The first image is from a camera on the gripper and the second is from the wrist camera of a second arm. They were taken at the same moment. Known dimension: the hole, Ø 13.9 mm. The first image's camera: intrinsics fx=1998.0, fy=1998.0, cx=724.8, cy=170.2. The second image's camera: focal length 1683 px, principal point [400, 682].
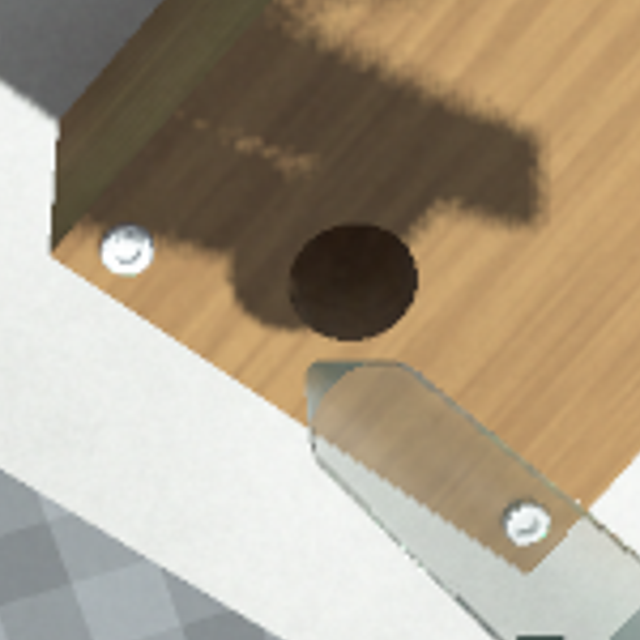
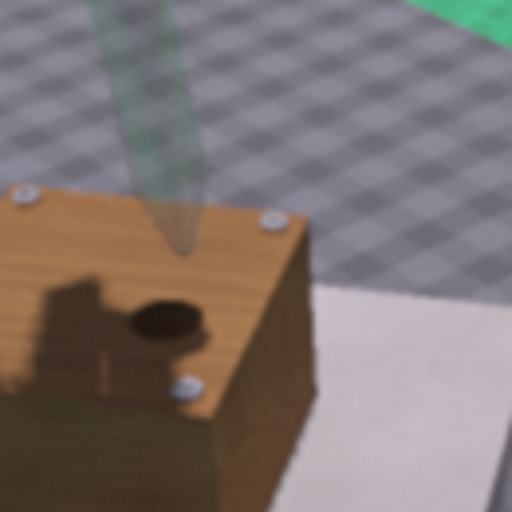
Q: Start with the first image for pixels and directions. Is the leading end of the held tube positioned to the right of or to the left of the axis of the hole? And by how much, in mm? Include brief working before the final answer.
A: Tip at [319, 375], hole at [353, 282]
Gap along the axis ≈ 15.2 mm
Pushed straight in, it lands at [305, 313]
Its miss has a component of 53.9 px left
Scale that way ≈ 9.47 px/mm
Offset = 53.9 / 9.47 = 5.7 mm
So: 5.7 mm left

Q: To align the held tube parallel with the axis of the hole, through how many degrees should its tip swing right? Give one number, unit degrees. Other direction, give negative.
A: 19

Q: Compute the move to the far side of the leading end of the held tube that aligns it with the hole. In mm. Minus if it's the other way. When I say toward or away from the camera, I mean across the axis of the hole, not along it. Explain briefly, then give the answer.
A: The first image: tip at [319, 375], hole at [353, 282]
The second image: tip at [185, 253], hole at [166, 319]
Let g be the gap along the axis, d the offset away from the first image's camera, and s the offset to the right in the first image
s ≈ -5.7 mm
In the first image it looks 8.0 mm out along the axis: 0.41 g + 0.91 d + 0.03 s = 8.0
In the second image it looks 10.8 mm out along the axis: 0.84 g + 0.28 d + 0.46 s = 10.8
Solving: g = 15.3 mm, d = 2.1 mm
So: -2.1

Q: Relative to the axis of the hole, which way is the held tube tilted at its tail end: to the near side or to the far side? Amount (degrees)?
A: 5 degrees to the far side
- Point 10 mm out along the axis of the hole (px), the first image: [364, 320]
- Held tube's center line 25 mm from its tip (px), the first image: [438, 481]
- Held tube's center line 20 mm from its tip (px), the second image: [159, 135]
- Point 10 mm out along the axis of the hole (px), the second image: [160, 271]
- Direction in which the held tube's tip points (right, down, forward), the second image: [0.16, 0.87, 0.46]
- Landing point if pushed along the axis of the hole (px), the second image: [194, 328]

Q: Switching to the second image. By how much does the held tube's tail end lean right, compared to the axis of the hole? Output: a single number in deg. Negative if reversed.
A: -6

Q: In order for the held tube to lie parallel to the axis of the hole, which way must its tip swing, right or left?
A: Left
